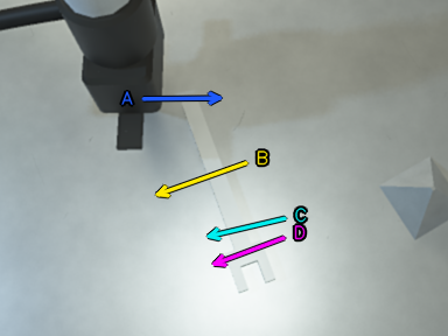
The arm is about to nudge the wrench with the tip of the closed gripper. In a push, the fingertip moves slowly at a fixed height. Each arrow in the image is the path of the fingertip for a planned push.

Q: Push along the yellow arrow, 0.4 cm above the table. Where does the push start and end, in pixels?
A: From (246, 163) to (157, 194)

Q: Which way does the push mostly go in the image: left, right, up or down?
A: left

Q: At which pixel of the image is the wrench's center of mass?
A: (224, 196)

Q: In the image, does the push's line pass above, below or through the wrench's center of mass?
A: Above it

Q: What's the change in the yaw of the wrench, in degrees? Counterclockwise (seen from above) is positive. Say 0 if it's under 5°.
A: 43
